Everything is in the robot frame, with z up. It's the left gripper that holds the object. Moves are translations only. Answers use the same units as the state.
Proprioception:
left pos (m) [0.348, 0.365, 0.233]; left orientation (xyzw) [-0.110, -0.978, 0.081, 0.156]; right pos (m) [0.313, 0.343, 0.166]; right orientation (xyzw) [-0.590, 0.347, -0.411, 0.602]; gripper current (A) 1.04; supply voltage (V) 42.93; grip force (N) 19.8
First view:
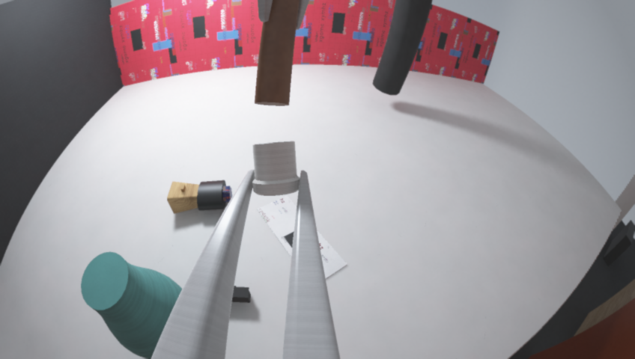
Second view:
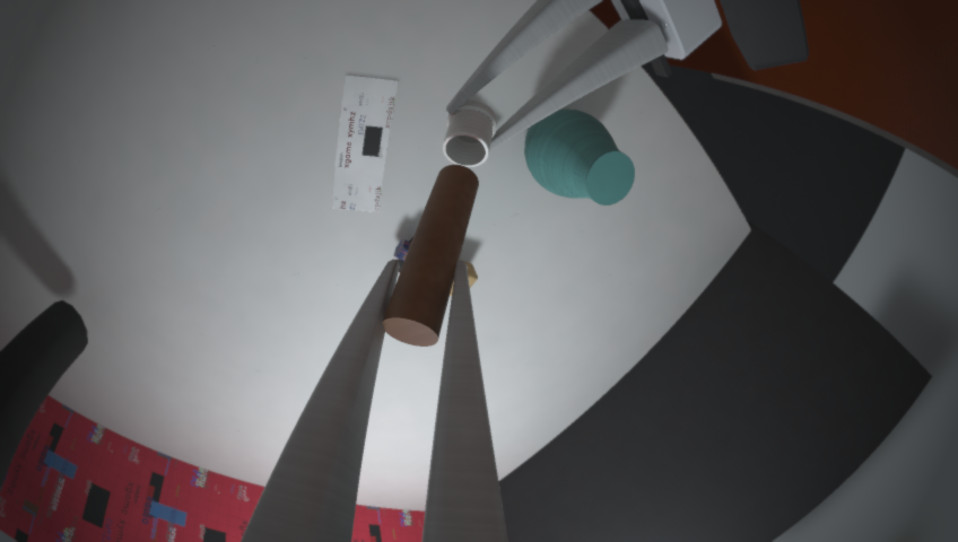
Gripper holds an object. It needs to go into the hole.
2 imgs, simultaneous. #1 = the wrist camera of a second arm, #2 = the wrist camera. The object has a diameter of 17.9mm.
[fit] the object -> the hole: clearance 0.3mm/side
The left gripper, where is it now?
[0.348, 0.365, 0.233]
